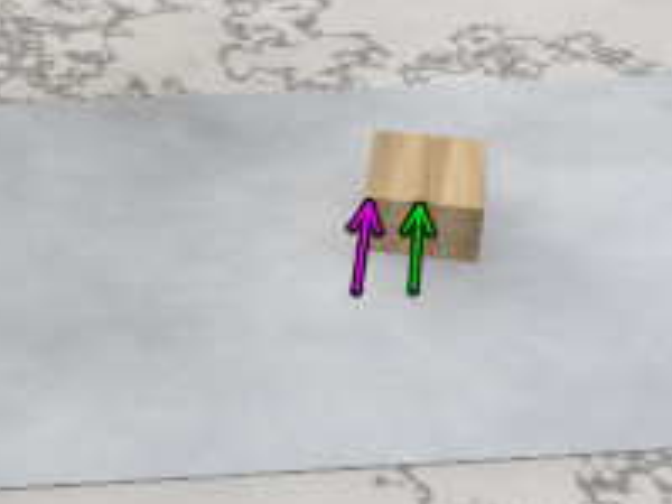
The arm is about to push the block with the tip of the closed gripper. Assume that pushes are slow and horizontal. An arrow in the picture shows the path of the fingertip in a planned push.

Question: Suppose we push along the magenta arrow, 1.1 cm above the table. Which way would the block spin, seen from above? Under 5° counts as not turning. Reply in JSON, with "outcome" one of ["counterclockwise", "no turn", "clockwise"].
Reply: {"outcome": "clockwise"}
